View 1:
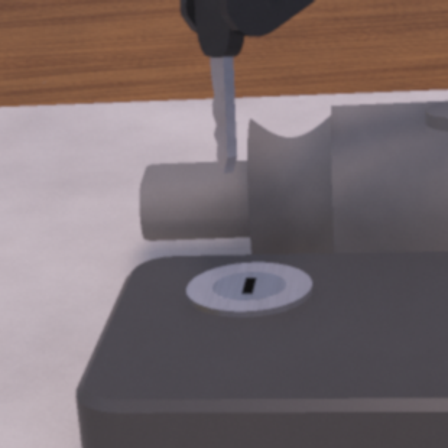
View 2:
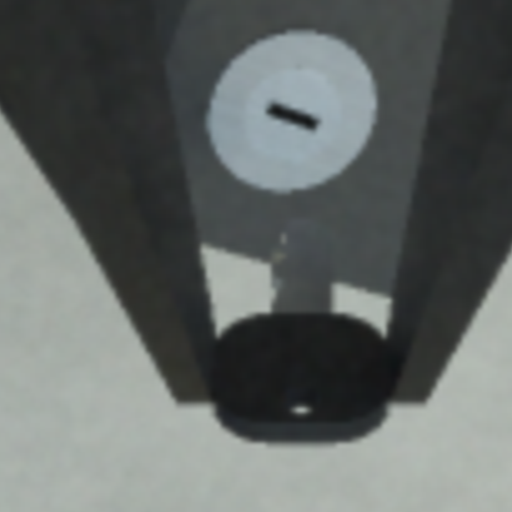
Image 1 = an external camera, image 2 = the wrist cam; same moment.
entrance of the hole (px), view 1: [249, 285]
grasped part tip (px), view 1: [226, 172]
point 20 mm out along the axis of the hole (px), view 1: [242, 180]
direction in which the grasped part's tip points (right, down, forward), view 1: [0.04, 0.98, 0.21]
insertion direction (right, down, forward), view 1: [0.06, 0.91, 0.42]
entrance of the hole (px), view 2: [293, 116]
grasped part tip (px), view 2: [301, 225]
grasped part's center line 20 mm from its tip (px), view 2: [301, 322]
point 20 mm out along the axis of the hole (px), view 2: [323, 205]
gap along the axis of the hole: 21.0 mm
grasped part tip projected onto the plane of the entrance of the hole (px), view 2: [270, 131]
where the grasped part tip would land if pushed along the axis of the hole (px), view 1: [233, 282]
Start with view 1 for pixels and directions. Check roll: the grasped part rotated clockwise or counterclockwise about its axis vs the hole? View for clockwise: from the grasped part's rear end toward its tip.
counterclockwise
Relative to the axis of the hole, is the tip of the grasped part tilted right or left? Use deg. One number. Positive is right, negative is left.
-1
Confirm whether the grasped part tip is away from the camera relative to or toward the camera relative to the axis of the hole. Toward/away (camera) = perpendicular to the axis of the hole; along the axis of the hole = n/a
away
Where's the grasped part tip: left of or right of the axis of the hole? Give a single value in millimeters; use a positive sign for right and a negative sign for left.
-2.8
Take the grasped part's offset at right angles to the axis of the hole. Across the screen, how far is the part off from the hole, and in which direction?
2.8 mm to the left
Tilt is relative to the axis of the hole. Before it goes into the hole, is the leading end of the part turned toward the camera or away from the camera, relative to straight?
toward
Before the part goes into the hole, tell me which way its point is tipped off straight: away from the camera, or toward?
Toward
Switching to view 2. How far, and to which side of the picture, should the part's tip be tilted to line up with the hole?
9° to the left
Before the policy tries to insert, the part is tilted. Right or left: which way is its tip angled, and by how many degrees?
Right, 9 degrees
